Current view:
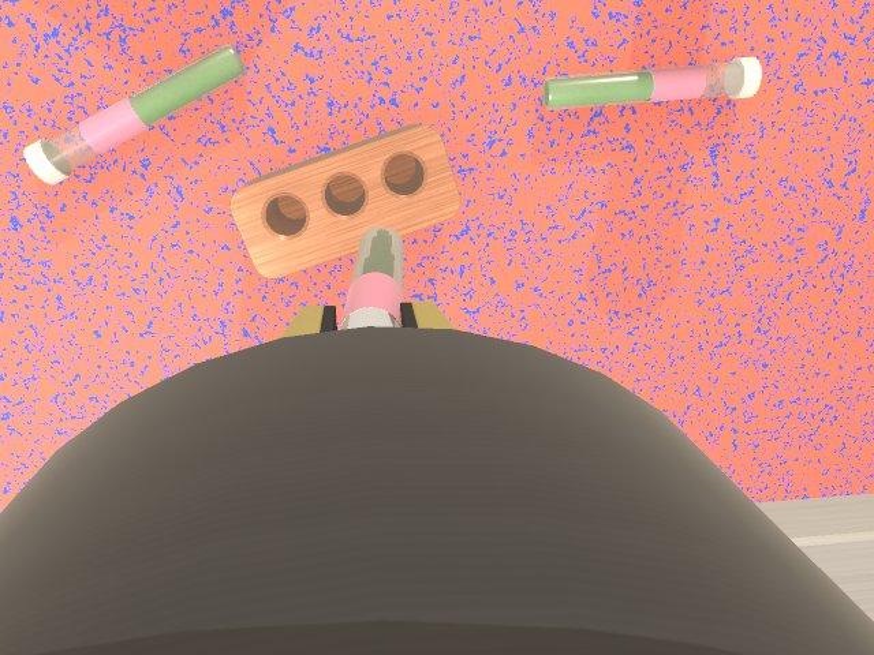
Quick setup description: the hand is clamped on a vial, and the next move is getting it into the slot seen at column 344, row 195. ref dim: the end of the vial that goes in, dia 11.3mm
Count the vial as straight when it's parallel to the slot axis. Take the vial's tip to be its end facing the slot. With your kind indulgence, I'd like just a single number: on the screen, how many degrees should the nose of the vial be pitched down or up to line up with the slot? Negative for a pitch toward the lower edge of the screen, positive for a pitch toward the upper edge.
-5°

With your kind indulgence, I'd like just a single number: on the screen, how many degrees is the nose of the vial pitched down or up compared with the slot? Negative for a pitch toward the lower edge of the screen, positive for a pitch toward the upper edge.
+5°

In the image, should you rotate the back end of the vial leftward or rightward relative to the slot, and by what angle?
Rightward, 4°

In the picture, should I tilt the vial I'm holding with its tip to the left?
Yes

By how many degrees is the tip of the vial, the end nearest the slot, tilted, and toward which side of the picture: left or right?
4° to the right

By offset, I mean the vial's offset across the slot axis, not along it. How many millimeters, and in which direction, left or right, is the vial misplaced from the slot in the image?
10.1 mm, right

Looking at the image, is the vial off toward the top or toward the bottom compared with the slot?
It's off toward the bottom of the image.

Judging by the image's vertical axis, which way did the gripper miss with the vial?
Down
